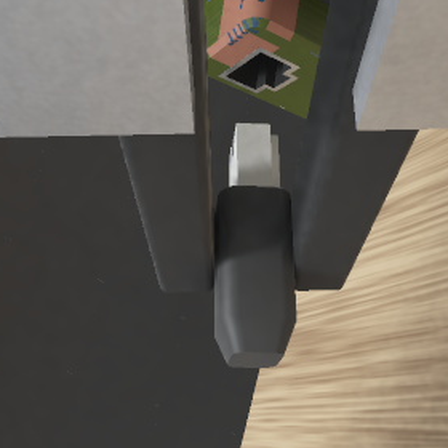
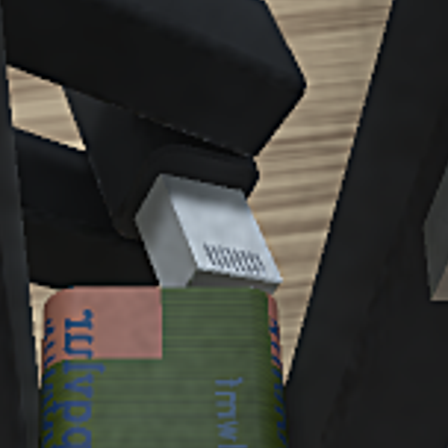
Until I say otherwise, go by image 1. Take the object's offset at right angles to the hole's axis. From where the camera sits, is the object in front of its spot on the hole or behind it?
behind
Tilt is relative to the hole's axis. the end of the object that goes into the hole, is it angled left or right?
left
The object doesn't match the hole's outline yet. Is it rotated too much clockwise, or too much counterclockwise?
It's rotated too much counterclockwise.
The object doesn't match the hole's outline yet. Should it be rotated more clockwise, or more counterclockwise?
It should be rotated more clockwise.
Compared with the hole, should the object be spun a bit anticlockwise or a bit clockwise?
clockwise
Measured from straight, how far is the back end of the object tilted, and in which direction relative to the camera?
13°, toward the camera
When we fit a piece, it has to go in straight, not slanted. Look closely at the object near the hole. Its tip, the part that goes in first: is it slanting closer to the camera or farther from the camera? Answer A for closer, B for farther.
B
